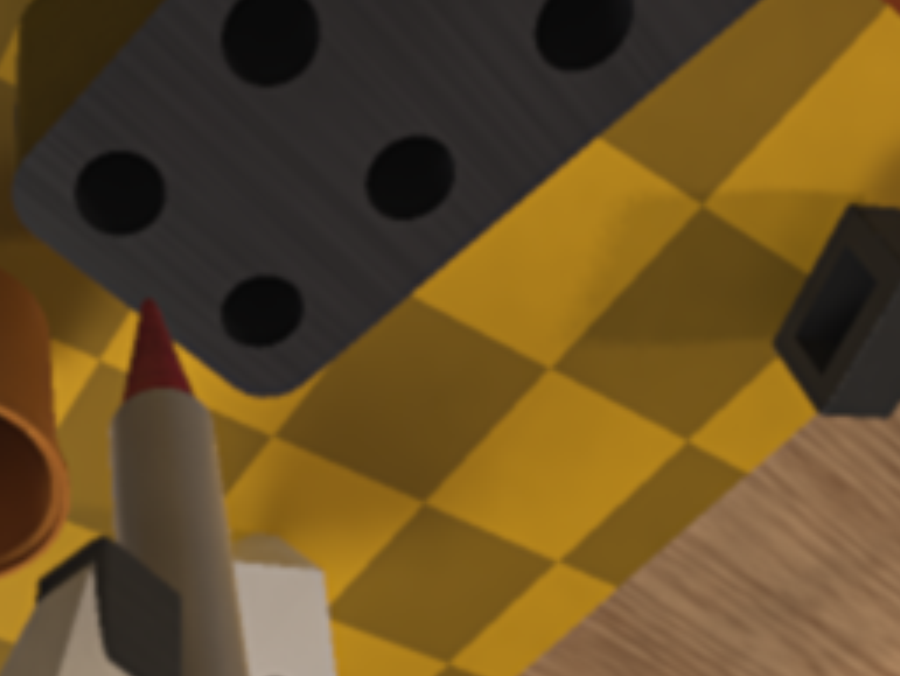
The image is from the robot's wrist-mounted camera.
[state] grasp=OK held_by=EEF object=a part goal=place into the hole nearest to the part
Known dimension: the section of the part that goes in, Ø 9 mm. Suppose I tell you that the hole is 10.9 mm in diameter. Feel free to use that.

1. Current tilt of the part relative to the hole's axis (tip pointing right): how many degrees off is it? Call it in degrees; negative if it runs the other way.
0

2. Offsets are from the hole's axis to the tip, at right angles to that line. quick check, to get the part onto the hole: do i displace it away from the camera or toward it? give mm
toward the camera, 6.6 mm

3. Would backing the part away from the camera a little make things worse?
Yes

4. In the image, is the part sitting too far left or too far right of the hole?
Right
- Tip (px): (148, 305)
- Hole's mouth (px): (120, 194)
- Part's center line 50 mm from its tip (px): (180, 624)
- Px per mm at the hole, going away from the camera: 7.9
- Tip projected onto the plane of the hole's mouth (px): (142, 243)
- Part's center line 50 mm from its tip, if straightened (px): (180, 624)
